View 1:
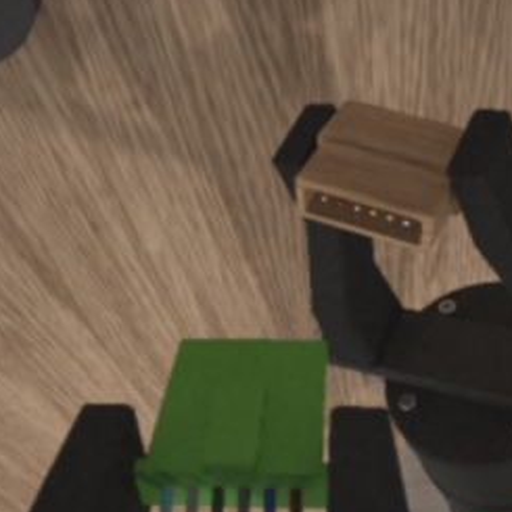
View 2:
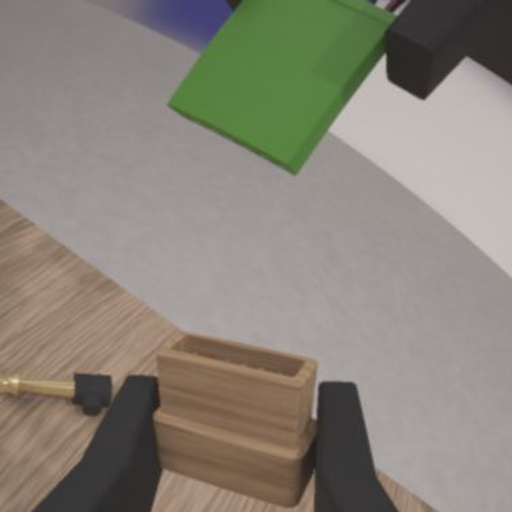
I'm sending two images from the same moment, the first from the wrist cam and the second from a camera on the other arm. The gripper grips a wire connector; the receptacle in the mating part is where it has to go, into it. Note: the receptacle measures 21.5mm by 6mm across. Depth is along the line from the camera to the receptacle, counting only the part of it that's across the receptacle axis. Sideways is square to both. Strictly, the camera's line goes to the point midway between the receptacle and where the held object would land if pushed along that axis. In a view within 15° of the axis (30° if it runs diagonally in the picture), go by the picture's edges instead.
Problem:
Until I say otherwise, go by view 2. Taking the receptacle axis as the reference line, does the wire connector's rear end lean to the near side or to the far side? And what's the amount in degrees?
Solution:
7 degrees to the far side
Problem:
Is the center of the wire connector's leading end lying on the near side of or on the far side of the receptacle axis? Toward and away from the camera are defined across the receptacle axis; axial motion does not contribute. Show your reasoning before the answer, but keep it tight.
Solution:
View 2: leading end at (229,138), receptacle at (235,354)
View 1: leading end at (253,353), receptacle at (361,216)
Let g be the gap along the axis, d the offset away from view 2's camera, and s the offset to the right in view 2
s ≈ -2.1 mm
In view 2 it looks 29.9 mm out along the axis: 0.89 g + 0.45 d + 0.01 s = 29.9
In view 1 it looks 24.6 mm out along the axis: 0.75 g - 0.44 d - 0.5 s = 24.6
Solving: g = 32.6 mm, d = 2.0 mm
Answer: far side
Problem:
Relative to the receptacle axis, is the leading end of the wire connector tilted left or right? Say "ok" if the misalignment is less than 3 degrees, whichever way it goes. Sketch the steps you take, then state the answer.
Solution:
Leading end at (229,138)
20 mm back along its center line: (309,28)
If it were straight, that would be at (241,2)
The difference has a component of 71.8 px right
At about 7.41 px/mm, that's 71.8 / 7.41 = 9.7 mm
Its rear end leans asin(9.7 / 20) = 29° that way, so its leading end points left
Answer: left
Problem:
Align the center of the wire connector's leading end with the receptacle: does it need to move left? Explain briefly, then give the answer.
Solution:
Leading end at (229,138), receptacle at (235,354)
Gap along the axis ≈ 32.6 mm
Pushed straight in, it lands at (222,349)
Its miss has a component of 13.5 px left
Scale that way ≈ 6.3 px/mm
Offset = 13.5 / 6.3 = 2.1 mm
Answer: no
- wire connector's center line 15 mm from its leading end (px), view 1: (241,423)
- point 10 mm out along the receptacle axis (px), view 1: (336,255)
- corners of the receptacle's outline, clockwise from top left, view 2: (167,349), (186,334), (306,361), (294,378)
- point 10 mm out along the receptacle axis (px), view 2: (237,294)
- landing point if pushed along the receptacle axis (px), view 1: (346,208)
